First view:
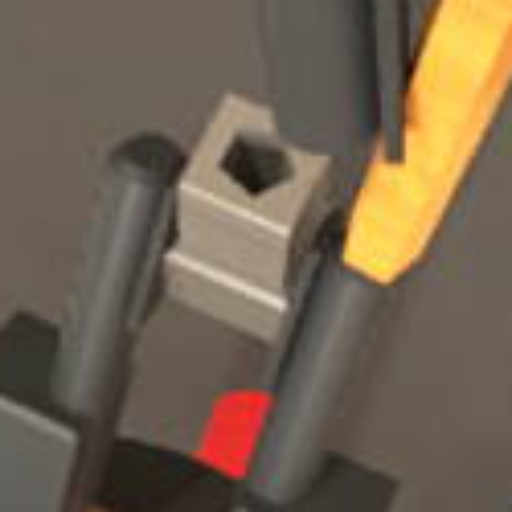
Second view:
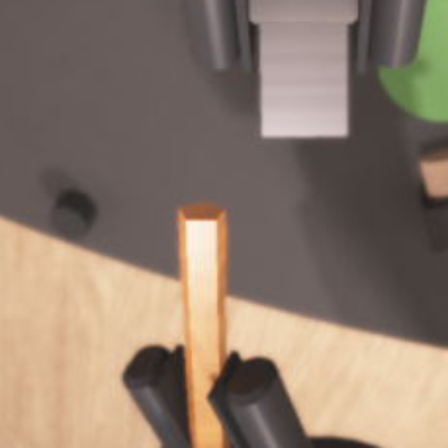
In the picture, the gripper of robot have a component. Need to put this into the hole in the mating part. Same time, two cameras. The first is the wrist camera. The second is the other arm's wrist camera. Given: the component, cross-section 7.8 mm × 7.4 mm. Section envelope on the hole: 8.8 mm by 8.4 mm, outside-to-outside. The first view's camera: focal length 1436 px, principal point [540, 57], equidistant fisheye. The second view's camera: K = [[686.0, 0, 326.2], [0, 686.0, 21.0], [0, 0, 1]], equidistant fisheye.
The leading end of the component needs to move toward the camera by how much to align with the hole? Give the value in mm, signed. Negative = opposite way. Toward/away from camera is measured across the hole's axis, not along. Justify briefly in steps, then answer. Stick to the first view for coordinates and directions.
The first view: tip at [379, 246], hole at [257, 160]
The second view: tip at [201, 210], hole at [304, 125]
Let g be the gap along the axis, d the offset away from the first view's camera, and s the offset to the right in the first view
s ≈ 14.4 mm
In the first view it looks -7.7 mm out along the axis: 0.43 g + 0.9 d - 0.09 s = -7.7
In the second view it looks 14.2 mm out along the axis: 0.95 g - 0.3 d - 0.08 s = 14.2
Solving: g = 12.1 mm, d = -12.9 mm
So: -12.9
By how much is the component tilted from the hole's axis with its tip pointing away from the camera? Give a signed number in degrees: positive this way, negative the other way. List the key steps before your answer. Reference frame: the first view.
If it were straight, the component would be seen about 23° from end-on
It's seen about 23° from end-on
Its back end leans 23 - 23 = 0°
So: 0
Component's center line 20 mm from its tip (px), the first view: [415, 165]
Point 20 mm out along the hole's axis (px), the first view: [265, 74]
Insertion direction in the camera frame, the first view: [-0.21, 0.49, 0.84]
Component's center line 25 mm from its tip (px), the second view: [205, 333]
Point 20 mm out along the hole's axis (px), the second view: [305, 229]
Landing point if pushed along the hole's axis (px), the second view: [197, 142]
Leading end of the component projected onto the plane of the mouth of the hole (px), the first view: [367, 288]
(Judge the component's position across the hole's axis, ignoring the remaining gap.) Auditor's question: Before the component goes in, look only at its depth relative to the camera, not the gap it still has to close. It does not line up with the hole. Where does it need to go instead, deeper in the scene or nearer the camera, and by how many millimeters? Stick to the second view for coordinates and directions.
Deeper in the scene, 7.5 mm
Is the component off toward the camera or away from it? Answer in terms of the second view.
toward
